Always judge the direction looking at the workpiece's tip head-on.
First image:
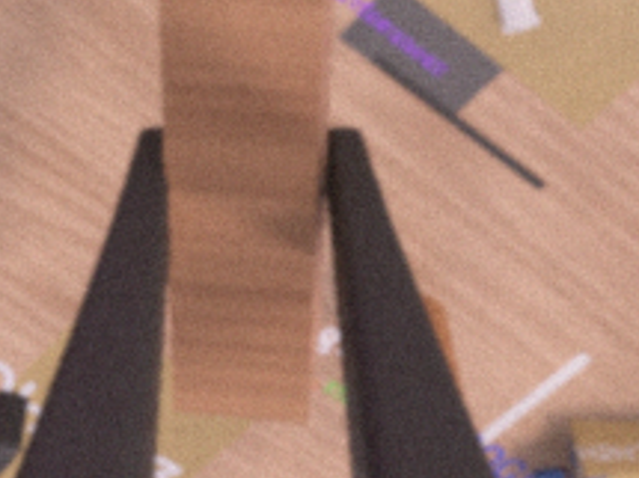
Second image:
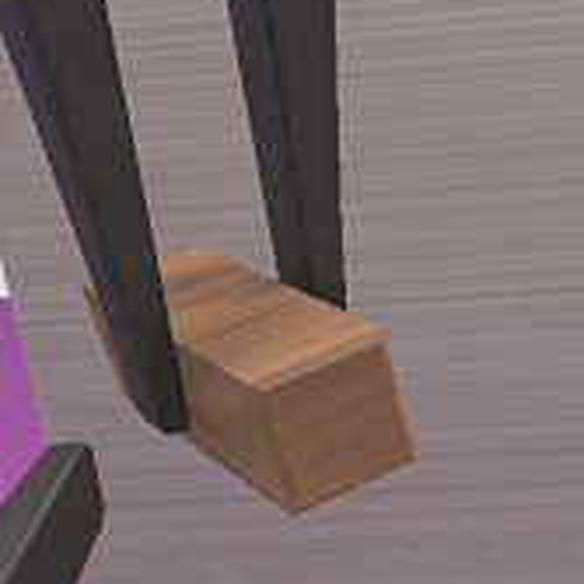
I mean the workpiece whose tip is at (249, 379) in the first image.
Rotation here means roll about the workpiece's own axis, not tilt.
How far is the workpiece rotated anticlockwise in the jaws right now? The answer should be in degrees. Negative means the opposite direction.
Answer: 8
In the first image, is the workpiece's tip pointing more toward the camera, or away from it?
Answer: Away
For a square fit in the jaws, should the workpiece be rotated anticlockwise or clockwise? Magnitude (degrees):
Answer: Clockwise, 8°
